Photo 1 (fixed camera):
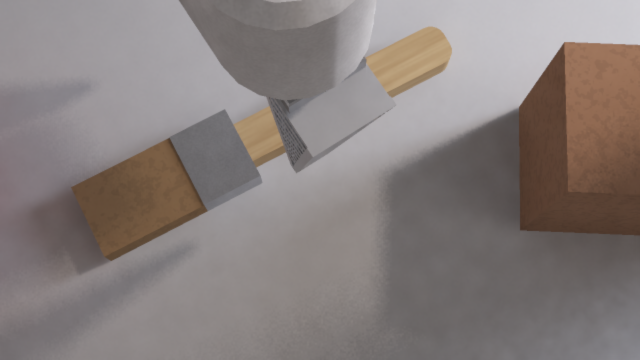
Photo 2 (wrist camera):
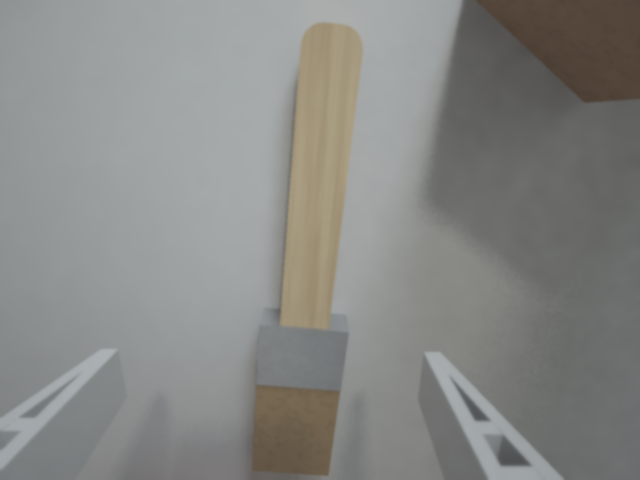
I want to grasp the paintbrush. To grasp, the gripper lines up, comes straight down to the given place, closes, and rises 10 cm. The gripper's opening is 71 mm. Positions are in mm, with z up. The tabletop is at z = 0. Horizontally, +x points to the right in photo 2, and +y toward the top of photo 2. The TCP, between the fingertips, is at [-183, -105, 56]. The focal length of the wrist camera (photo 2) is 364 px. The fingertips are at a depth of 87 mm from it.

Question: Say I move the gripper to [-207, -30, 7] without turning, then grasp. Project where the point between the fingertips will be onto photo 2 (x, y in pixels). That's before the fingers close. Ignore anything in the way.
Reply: [202, 60]

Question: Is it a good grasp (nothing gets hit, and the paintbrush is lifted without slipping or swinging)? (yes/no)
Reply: no
